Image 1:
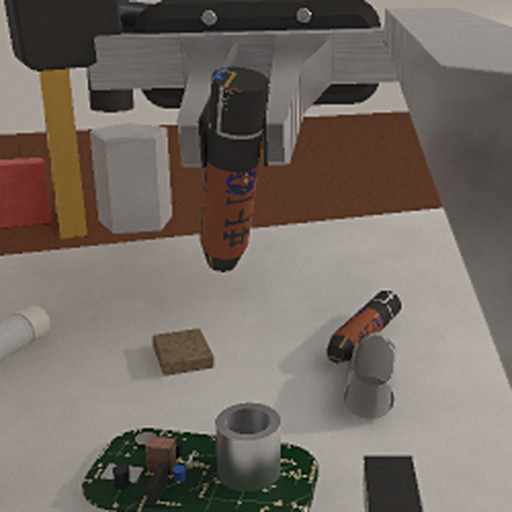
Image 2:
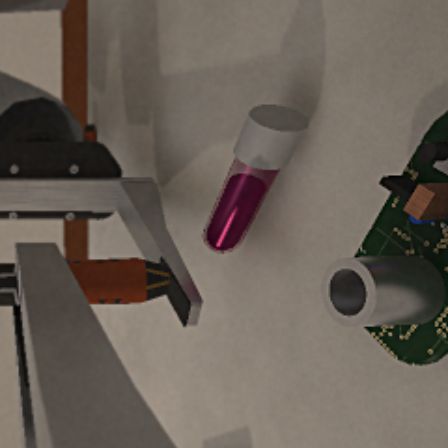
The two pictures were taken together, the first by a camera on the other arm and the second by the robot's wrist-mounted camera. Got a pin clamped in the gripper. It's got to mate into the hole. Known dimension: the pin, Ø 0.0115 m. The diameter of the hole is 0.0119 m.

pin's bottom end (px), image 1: (221, 262)
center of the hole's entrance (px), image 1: (248, 421)
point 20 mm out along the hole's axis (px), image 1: (246, 355)
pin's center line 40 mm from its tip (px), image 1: (237, 111)
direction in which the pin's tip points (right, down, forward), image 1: [-0.15, 0.78, 0.61]
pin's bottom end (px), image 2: (167, 279)
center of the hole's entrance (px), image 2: (346, 292)
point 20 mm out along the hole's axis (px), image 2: (267, 295)
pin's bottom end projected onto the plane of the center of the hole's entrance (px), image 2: (352, 271)
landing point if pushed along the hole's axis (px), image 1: (227, 422)
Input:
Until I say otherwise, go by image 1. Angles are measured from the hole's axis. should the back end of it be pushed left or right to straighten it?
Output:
left
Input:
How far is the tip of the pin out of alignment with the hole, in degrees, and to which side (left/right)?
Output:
6 degrees, left
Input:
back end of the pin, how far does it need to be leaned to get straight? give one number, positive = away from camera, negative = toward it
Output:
+16°
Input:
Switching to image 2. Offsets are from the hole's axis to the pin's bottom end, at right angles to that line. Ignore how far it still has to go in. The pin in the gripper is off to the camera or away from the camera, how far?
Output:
To the camera, 2.3 mm.
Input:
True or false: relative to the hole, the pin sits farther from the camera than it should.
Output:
False
